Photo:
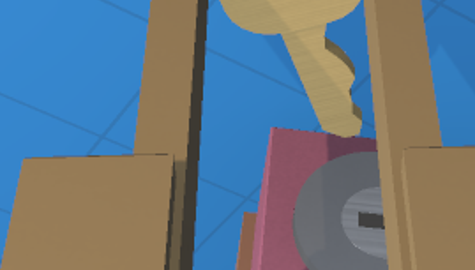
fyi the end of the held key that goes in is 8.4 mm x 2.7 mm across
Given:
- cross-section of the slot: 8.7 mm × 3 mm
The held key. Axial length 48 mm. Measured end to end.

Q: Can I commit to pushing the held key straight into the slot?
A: Not yet. Swing the held key's rear end 23 deg right and 6 deg to the far side, pivoting on its tip. Roll it 4 deg clockwise, as seen from its rear end. Shift the held key 9.0 mm right and 7.8 mm to the near side. Then slide it straight in.
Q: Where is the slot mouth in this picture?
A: [383, 222]
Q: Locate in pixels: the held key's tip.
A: [351, 129]
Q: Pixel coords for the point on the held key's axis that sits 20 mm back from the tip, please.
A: [318, 50]
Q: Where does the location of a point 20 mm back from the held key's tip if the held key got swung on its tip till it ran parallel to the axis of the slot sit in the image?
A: [370, 46]
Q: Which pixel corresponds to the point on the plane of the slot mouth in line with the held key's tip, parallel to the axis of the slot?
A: [341, 173]
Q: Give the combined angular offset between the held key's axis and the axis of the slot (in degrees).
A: 24 deg
